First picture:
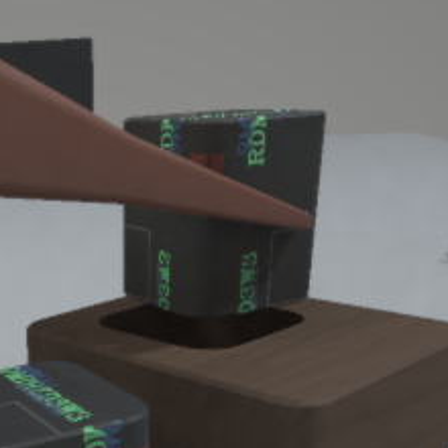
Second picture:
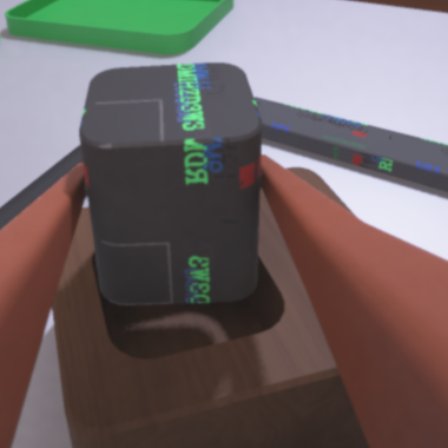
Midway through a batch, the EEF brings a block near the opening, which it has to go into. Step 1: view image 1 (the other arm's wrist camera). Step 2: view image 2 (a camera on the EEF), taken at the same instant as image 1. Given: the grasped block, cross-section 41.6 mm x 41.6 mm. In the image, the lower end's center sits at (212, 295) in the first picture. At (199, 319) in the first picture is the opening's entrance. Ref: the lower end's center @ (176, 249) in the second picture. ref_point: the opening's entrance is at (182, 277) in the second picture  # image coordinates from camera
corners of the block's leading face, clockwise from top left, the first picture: (116, 292), (224, 274), (317, 299), (198, 322)
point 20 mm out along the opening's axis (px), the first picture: (202, 248)
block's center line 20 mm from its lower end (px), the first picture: (216, 224)
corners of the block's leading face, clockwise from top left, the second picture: (110, 208), (238, 202), (258, 300), (100, 306)
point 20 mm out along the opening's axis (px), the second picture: (179, 221)
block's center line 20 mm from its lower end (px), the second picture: (173, 191)
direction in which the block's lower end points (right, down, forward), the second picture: [0.07, 0.88, 0.47]
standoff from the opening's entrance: 5.8 mm
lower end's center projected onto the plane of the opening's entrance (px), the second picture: (177, 264)
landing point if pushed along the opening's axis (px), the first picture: (212, 315)
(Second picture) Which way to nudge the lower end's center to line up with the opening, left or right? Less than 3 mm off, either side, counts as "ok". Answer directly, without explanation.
ok
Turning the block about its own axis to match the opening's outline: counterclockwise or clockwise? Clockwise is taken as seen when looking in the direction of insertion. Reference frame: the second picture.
counterclockwise
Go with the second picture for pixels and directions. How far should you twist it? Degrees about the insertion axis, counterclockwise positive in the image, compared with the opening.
+14
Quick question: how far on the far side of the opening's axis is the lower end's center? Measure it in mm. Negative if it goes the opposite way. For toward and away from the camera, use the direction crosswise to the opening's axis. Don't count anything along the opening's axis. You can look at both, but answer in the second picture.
5.3
